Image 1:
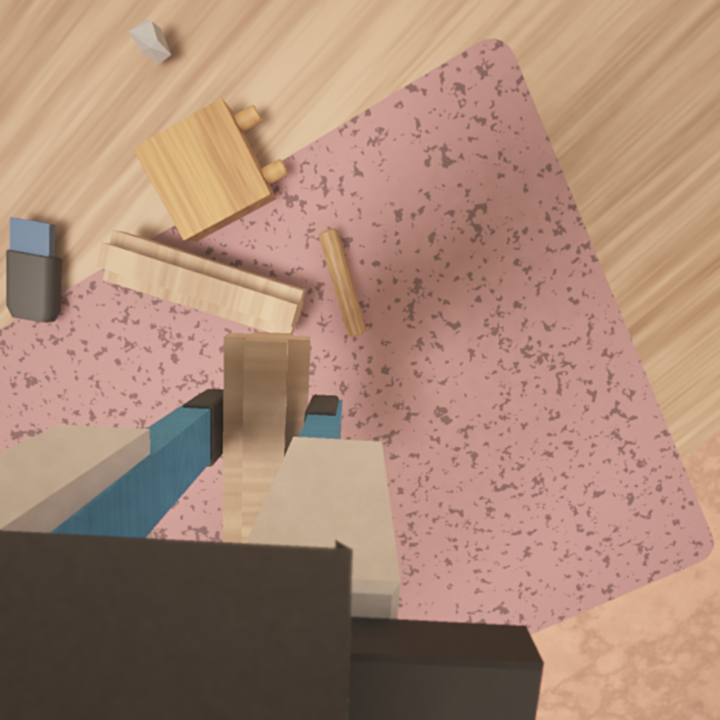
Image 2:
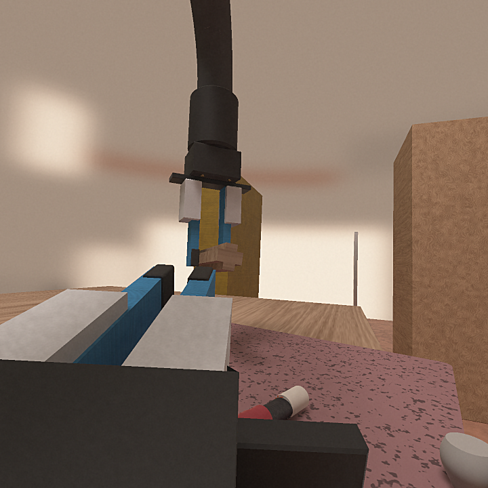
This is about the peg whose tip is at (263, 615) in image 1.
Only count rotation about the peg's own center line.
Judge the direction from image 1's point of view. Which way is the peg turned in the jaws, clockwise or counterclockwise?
counterclockwise
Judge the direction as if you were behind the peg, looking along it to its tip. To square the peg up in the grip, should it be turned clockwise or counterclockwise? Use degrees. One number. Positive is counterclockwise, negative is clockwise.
-8
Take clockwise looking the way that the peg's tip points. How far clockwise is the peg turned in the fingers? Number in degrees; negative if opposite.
-8
